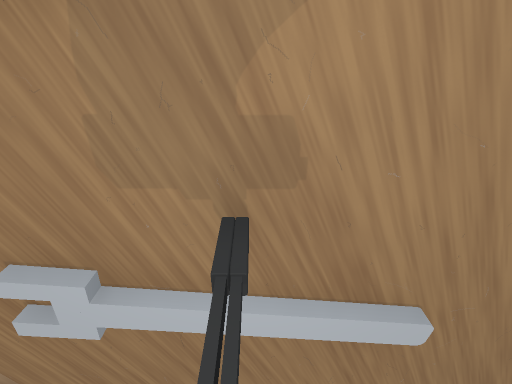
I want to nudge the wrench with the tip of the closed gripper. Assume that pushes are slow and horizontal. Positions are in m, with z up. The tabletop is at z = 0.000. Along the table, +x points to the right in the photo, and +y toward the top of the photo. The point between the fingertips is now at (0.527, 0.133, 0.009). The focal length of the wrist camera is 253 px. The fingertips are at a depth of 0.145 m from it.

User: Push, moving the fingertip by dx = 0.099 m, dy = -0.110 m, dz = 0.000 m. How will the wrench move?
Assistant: It slides, and turns clockwise by about 10° (seen from above).

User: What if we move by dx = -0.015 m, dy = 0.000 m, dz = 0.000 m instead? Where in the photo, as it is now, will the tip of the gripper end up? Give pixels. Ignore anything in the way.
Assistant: (208, 226)

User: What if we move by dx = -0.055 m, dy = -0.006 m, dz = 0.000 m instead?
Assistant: (140, 235)
